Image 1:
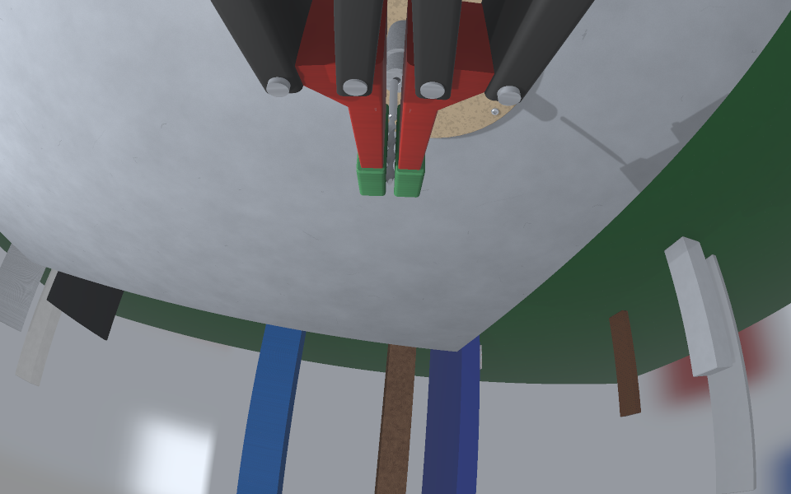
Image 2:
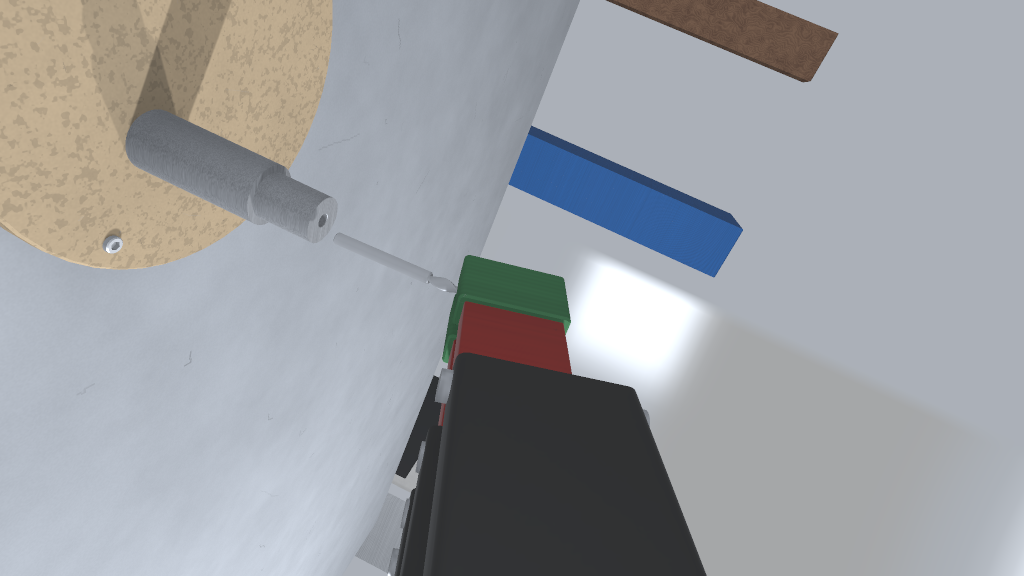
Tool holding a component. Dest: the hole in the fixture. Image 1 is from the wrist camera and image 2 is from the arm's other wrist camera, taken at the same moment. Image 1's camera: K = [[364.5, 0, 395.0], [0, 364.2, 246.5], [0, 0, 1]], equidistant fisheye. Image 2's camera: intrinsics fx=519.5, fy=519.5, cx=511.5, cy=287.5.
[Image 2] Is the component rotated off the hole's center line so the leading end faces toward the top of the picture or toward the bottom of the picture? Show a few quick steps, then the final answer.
Leading end at [336, 237]
30 mm back along its center line: [441, 283]
If it were straight, that would be at [440, 287]
The difference has a component of 4.0 px toward the top of the picture
At about 4.0 px/mm, that's 4.0 / 4.0 = 1.0 mm
Its back end leans asin(1.0 / 30) = 2° that way, so its leading end points toward the bottom of the picture
=> Down
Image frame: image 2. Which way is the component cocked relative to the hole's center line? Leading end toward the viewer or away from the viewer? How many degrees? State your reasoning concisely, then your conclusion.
If it were straight, the component would be seen about 66° from end-on
It's seen about 63° from end-on
Its back end leans 66 - 63 = 3° toward the viewer, so its leading end points away from the viewer
=> Away, 3 degrees
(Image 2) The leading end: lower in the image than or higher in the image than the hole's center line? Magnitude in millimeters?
Lower, 2.6 mm
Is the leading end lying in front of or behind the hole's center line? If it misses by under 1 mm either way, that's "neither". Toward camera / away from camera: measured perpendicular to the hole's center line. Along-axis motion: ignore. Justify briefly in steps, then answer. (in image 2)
Image 2: leading end at [336, 237], hole at [323, 220]
Image 1: leading end at [394, 81], hole at [396, 80]
Let g be the gap along the axis, d the offset away from image 2's camera, and s the offset downward in image 2
s ≈ 2.6 mm
In image 2 it looks 4.8 mm out along the axis: 0.9 g + 0.43 d = 4.8
In image 1 it looks -1.0 mm across the axis (right is positive): -0.5 d - 0.87 s = -1.0
Solving: g = 6.5 mm, d = -2.5 mm
=> In front
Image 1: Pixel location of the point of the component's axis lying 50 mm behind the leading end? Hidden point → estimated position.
[391, 159]
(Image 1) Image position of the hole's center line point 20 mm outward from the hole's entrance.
[392, 106]
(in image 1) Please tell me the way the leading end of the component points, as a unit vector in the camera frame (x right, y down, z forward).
[0.02, -0.83, 0.55]
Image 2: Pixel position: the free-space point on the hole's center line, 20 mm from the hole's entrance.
[390, 252]
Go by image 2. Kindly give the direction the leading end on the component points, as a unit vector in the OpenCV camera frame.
[-0.91, -0.39, 0.13]
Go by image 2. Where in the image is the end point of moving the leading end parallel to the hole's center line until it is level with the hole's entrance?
[314, 227]
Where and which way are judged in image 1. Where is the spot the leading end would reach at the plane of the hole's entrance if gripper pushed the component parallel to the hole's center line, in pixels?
[395, 74]
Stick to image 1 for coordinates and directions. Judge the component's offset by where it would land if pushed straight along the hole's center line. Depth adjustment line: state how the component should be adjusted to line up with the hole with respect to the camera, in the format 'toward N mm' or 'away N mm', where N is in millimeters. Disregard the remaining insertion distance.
away 3.4 mm
